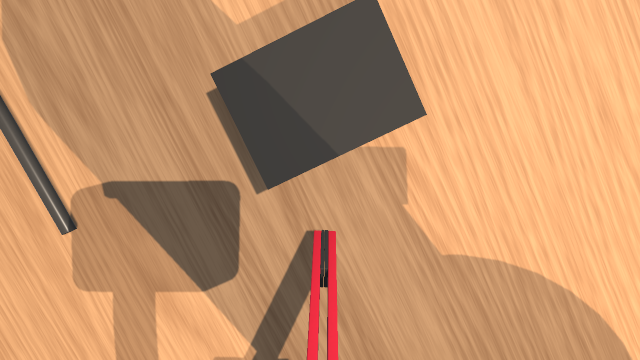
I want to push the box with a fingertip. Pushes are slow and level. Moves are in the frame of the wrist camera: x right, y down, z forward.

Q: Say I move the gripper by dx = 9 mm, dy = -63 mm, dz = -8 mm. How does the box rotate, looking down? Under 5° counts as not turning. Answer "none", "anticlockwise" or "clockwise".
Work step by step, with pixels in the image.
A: The push goes from (324, 238) to (346, 85).
In the image, it goes mostly up.
The center of mass is at (319, 97).
The push's line passes right of the center of mass.
Pushing up, right of the center of mass, turns it counterclockwise.
Answer: anticlockwise

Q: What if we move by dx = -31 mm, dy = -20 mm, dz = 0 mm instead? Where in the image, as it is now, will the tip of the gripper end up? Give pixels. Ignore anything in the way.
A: (252, 192)
